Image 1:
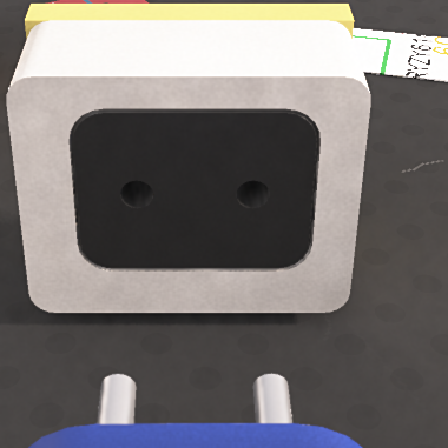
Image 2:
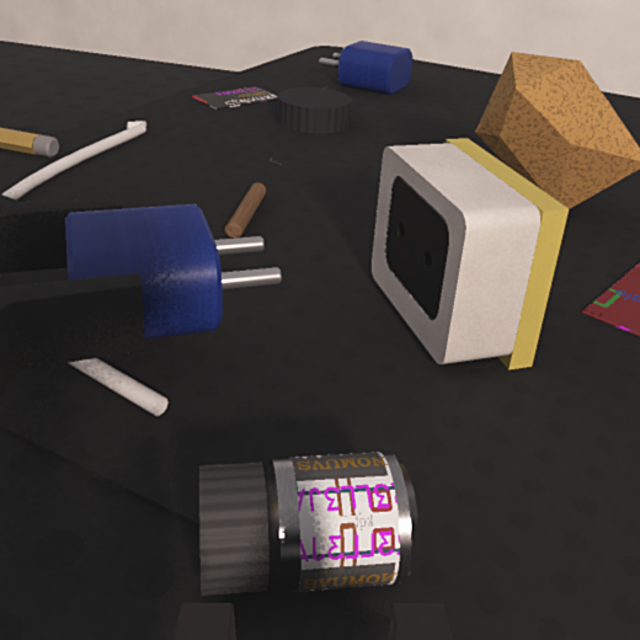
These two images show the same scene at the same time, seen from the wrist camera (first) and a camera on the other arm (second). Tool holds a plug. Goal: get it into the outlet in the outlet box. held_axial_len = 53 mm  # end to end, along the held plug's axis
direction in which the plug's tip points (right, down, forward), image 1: [0.00, -0.53, 0.85]
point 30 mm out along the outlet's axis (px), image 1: (194, 315)
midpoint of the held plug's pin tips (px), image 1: (194, 383)
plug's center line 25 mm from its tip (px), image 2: (180, 267)
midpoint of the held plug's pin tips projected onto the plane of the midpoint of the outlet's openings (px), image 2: (413, 245)
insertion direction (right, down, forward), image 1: [0.00, -0.53, 0.85]
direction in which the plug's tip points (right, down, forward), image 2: [0.95, -0.09, 0.29]
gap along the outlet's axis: 42.9 mm
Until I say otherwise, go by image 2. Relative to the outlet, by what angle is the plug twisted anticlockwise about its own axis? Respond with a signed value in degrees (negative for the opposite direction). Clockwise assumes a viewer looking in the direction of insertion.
0
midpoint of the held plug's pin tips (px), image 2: (271, 259)
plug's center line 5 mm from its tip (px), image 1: (194, 413)
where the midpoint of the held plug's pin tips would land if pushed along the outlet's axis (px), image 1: (194, 194)
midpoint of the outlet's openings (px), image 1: (194, 194)
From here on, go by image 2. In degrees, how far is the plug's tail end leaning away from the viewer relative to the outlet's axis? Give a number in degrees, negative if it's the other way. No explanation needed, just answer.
0
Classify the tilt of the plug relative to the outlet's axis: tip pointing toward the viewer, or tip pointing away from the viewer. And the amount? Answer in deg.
0°
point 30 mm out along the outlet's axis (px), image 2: (315, 254)
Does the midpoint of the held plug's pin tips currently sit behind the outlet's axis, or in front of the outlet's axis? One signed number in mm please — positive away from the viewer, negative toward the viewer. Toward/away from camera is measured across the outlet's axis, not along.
0.0
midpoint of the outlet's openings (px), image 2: (413, 245)
